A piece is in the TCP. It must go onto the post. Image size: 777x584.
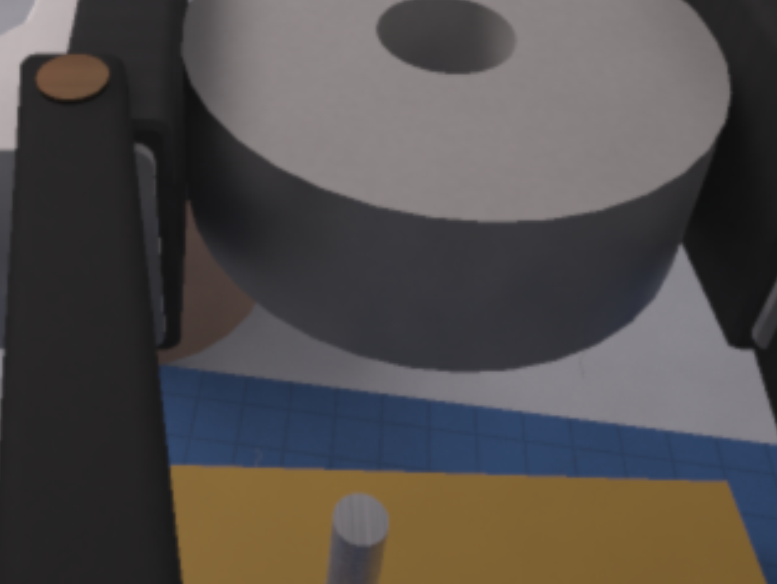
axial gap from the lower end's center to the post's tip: 52.6 mm
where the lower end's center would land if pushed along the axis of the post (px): (374, 505)
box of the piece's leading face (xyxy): [187, 41, 675, 373]
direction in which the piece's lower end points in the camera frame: [0.01, 0.80, 0.60]
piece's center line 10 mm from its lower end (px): (438, 86)
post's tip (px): (360, 519)

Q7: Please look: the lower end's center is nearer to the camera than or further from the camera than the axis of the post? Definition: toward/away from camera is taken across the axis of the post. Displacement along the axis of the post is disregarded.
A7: further

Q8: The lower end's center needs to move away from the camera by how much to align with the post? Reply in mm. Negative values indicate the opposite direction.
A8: -2.0
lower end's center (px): (424, 177)
